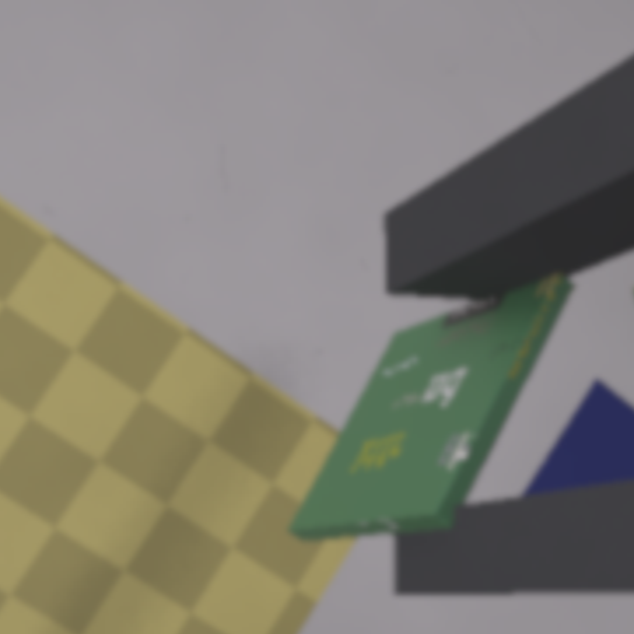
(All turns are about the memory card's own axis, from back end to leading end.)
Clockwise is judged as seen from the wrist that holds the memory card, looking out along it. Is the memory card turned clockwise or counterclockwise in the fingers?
Clockwise

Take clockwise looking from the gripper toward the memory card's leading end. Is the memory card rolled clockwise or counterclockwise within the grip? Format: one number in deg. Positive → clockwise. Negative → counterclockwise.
31
